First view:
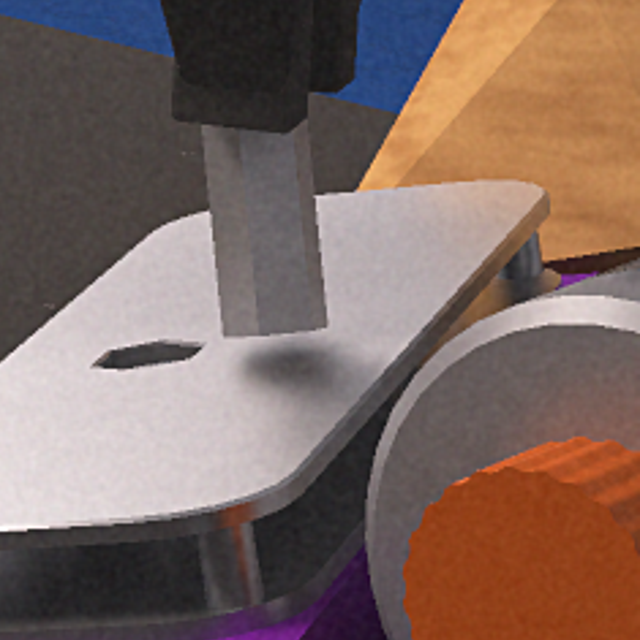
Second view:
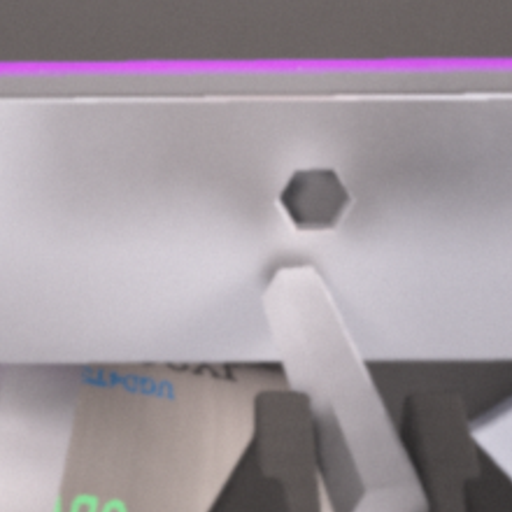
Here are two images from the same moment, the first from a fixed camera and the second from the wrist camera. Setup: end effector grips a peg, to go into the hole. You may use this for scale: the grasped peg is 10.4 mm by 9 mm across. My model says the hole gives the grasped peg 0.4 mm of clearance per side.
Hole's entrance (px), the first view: (148, 355)
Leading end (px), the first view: (275, 332)
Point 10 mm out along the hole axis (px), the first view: (132, 258)
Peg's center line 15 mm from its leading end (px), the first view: (260, 180)
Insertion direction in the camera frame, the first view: [0.19, 0.97, 0.15]
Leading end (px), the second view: (295, 294)
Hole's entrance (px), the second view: (314, 201)
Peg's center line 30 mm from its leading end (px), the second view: (367, 472)
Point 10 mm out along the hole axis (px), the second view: (323, 241)
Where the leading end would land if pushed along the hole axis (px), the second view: (293, 286)
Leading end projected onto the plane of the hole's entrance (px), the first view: (278, 351)

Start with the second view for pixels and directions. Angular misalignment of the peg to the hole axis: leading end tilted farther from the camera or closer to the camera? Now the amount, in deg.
Closer, 2°

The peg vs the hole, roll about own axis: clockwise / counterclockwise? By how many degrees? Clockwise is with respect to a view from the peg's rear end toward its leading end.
Clockwise, 1°

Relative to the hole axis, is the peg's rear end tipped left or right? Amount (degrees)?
Right, 10°

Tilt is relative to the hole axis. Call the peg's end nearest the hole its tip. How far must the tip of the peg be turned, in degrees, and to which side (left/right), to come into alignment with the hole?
10 degrees, right

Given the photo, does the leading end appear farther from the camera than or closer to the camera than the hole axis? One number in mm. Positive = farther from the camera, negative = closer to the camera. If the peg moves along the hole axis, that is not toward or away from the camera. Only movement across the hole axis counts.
13

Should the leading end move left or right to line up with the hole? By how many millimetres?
Right, 5 mm
